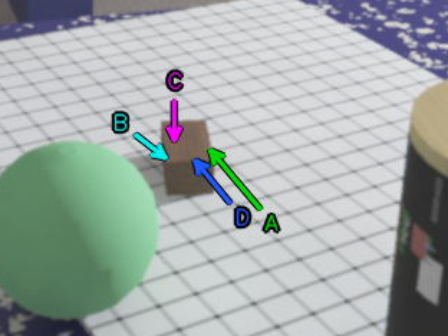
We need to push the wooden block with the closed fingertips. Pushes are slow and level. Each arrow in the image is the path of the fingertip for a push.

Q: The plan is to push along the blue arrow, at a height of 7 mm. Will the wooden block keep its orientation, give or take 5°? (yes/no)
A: no
